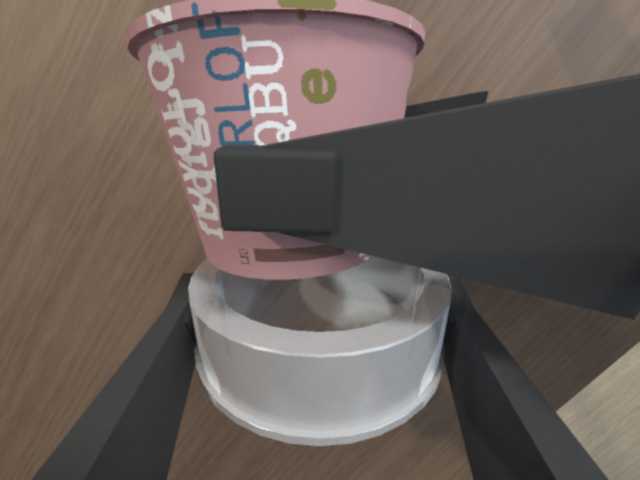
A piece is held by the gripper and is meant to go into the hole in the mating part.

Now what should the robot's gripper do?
Move the piece 7.6 mm right. Then push it straight in.
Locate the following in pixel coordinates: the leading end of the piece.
(295, 239)
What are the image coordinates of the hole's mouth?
(320, 265)
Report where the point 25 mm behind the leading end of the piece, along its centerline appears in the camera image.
(289, 157)
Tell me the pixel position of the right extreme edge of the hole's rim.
(418, 263)
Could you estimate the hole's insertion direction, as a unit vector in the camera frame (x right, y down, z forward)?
[0.00, 0.93, 0.37]
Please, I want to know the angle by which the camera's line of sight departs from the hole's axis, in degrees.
63°
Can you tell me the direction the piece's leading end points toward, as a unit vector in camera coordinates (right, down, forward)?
[0.04, 0.94, 0.35]
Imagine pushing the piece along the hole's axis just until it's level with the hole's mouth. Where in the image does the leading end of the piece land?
(296, 262)
